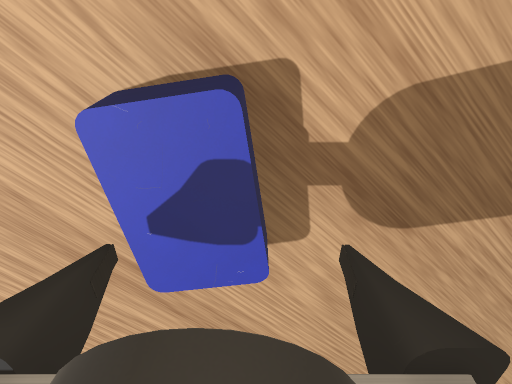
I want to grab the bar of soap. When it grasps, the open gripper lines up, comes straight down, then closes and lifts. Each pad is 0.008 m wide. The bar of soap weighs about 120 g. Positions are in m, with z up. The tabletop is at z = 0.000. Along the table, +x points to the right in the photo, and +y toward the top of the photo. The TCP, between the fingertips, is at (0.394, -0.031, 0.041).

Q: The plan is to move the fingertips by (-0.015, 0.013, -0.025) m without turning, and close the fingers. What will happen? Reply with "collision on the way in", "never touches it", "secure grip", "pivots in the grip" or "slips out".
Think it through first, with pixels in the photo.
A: Open fingertips: (96, 191) and (296, 192)
Their height above the table: 0.017 m
Way in: clear.
The fingers overlap it by 0.011 m from their tips.
Width at the pads: 0.061 m
Once gripped, the pads press on it about 5° from head-on.
Weight: about 120 g
Center of mass: (191, 194), 0.003 m horizontally from the middle of where it's gripped
The pads can hold that.
Answer: secure grip

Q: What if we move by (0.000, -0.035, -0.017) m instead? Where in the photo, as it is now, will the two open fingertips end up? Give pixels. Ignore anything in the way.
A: (145, 281) and (322, 281)

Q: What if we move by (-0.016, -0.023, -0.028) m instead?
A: (115, 248) and (288, 248)

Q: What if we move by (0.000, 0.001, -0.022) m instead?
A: (134, 218) and (328, 218)

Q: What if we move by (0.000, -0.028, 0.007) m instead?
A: (124, 313) and (334, 313)

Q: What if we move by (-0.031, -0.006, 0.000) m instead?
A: (42, 263) and (261, 263)

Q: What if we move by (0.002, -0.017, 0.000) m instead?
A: (130, 281) and (339, 282)
